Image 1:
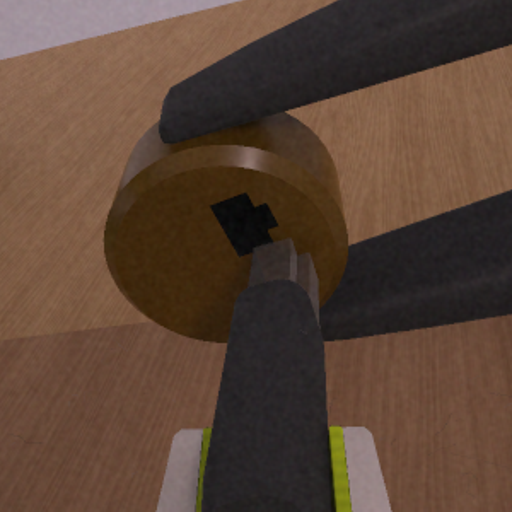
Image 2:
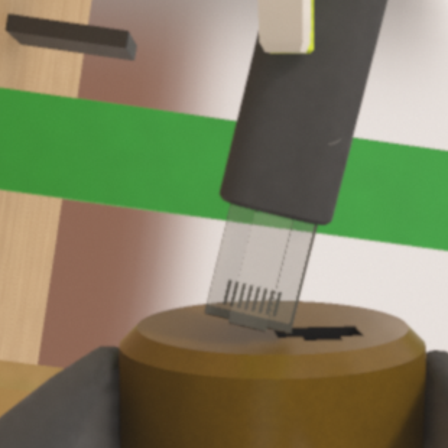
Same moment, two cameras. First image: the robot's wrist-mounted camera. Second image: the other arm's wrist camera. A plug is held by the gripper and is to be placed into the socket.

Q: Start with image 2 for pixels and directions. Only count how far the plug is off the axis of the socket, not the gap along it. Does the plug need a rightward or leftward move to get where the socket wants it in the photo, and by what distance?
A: Rightward, 9.4 mm
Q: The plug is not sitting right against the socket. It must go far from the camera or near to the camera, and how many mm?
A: Far from the camera, by 4.2 mm.
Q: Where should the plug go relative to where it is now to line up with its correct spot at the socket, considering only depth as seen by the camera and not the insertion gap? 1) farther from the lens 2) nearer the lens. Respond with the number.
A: 1
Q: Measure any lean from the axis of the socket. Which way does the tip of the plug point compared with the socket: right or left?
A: Left
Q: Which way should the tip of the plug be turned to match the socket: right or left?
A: Right
